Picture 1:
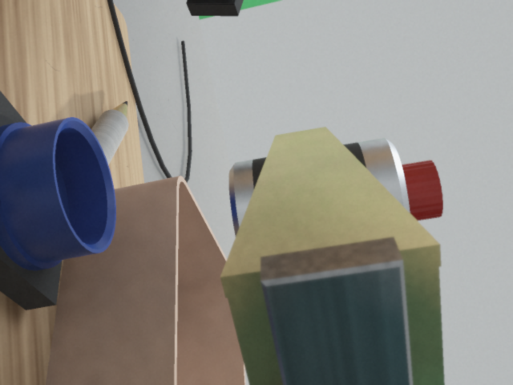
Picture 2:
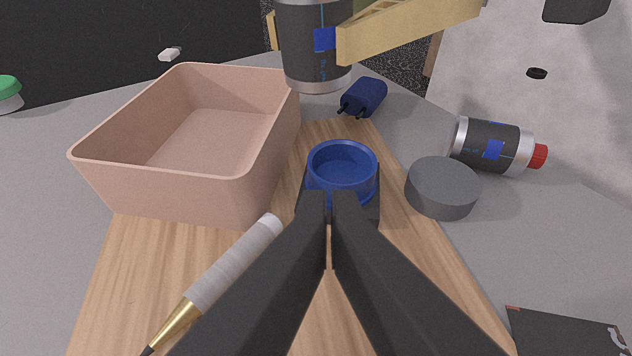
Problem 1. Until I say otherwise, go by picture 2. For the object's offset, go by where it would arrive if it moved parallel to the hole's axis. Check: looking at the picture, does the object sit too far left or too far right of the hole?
Too far left
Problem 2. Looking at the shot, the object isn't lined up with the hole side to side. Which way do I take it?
Right
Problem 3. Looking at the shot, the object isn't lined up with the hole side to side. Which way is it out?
Left
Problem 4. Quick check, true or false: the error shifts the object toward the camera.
False
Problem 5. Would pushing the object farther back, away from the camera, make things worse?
Yes
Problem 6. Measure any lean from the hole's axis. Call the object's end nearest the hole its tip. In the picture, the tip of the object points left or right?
right
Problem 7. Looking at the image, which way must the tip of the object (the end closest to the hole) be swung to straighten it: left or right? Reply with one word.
left
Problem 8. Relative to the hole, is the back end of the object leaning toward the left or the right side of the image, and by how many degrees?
Toward the left side, 3 degrees
